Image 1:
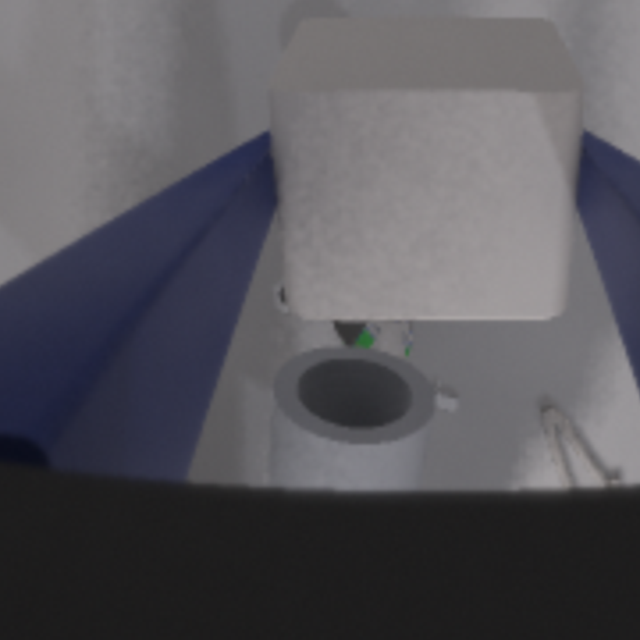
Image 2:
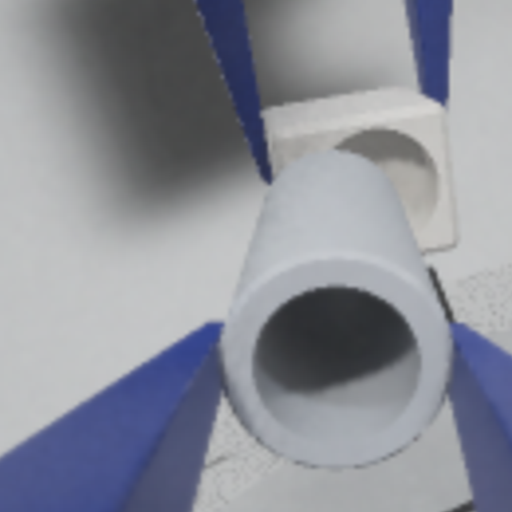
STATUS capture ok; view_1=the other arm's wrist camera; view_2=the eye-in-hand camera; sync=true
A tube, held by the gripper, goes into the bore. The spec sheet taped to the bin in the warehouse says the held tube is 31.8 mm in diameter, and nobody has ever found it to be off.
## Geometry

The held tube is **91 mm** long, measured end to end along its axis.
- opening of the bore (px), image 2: (378, 190)
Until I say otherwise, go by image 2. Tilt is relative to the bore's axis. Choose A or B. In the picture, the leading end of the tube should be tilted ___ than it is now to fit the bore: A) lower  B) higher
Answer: B
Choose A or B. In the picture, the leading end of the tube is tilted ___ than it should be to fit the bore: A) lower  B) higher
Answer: A
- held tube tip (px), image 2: (332, 220)
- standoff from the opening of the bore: 27.8 mm
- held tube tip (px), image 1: (354, 391)
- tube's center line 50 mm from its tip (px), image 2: (334, 282)
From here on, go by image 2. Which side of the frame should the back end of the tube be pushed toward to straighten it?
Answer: Right
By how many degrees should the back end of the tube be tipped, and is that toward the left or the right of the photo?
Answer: 8°, toward the right.
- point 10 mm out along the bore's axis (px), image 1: (438, 310)
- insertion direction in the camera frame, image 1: [0.00, -0.92, -0.39]
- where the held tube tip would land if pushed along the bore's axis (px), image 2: (315, 192)
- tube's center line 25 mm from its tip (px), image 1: (343, 484)
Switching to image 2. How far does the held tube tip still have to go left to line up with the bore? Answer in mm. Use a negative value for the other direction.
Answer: -16.1
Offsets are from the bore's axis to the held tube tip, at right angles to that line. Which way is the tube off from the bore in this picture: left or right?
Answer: left
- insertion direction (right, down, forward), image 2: [-0.13, -0.38, 0.91]
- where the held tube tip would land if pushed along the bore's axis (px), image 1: (347, 270)
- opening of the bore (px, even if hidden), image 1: (438, 264)
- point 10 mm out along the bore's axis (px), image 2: (386, 199)
